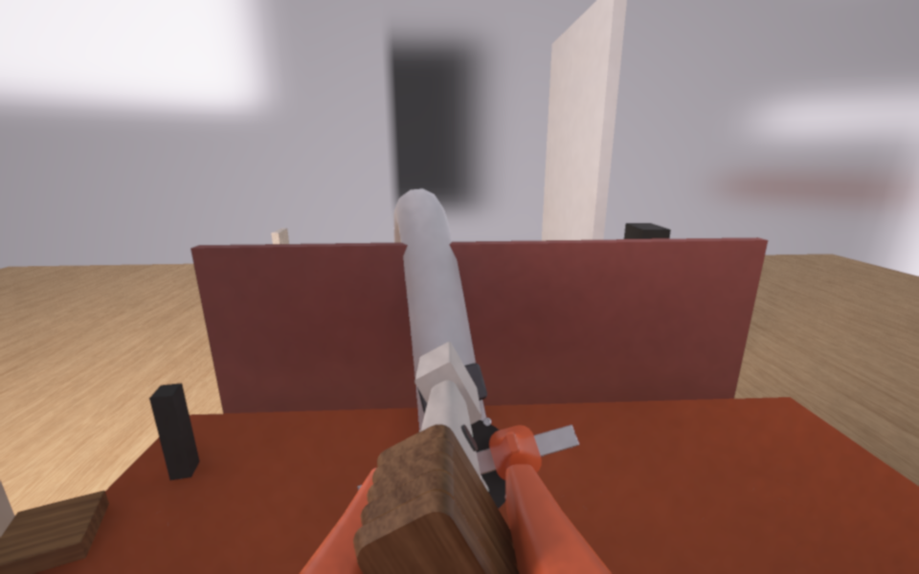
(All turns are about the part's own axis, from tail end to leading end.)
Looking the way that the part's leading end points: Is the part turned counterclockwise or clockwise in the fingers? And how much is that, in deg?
Counterclockwise, 28 degrees
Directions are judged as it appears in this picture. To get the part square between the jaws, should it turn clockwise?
Yes
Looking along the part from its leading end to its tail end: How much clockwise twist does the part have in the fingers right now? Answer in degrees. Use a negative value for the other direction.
28
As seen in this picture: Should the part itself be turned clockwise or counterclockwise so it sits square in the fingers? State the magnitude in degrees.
Clockwise, 28 degrees
